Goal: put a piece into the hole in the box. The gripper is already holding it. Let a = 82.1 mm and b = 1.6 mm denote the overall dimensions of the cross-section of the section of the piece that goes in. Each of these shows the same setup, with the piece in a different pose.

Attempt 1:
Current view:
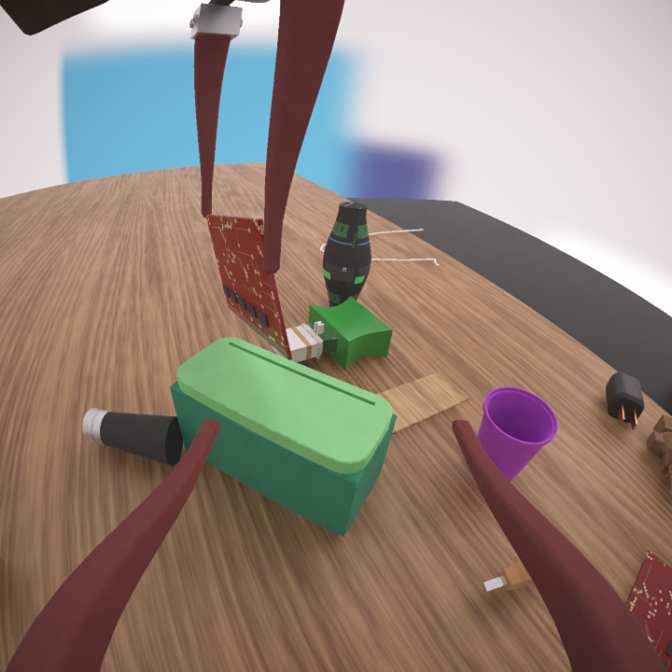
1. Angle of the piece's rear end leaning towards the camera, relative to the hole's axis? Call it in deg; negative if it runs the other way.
-9

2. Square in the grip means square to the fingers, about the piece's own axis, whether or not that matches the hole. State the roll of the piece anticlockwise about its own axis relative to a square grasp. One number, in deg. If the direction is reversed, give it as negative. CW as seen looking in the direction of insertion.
1

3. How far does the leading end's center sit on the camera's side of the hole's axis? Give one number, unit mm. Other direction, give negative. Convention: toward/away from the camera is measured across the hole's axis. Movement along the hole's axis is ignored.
-14.0

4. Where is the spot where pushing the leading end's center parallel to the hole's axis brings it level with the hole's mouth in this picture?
(255, 354)

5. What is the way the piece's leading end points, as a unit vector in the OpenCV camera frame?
[0.14, 0.89, 0.44]

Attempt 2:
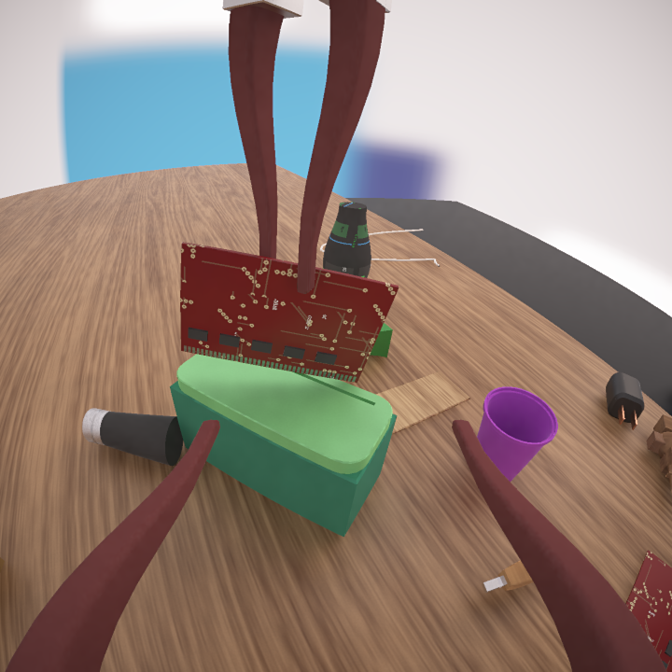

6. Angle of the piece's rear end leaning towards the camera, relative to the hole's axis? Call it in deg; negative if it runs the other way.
8

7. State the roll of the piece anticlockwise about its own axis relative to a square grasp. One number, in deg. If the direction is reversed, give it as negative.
29

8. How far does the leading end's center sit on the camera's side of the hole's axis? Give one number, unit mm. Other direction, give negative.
5.3

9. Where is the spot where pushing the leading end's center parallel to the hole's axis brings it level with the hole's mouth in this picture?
(269, 378)

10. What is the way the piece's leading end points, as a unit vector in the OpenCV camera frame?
[-0.26, 0.73, 0.63]

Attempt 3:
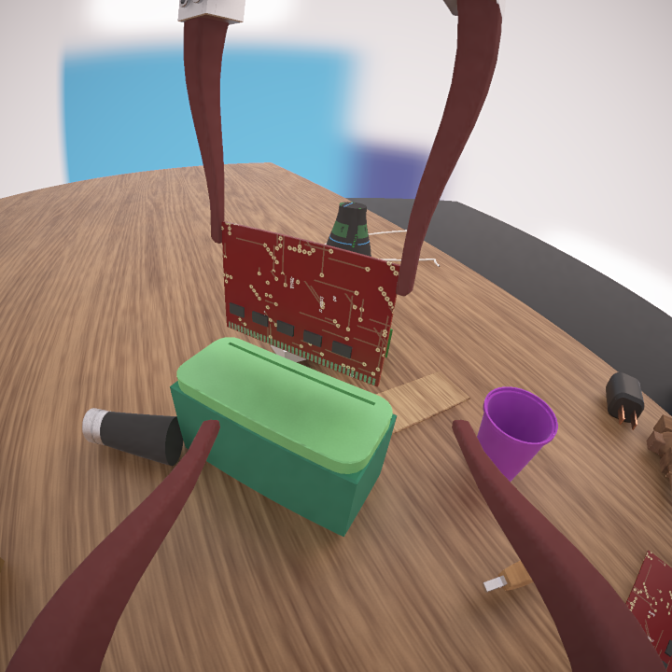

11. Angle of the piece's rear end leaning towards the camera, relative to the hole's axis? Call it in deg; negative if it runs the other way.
0

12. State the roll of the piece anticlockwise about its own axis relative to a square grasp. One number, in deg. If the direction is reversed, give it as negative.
0

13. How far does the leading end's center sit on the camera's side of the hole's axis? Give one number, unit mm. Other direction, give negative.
0.0

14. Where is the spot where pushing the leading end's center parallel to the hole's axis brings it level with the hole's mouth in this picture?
(295, 371)

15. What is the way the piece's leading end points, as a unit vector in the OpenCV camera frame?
[-0.09, 0.83, 0.55]
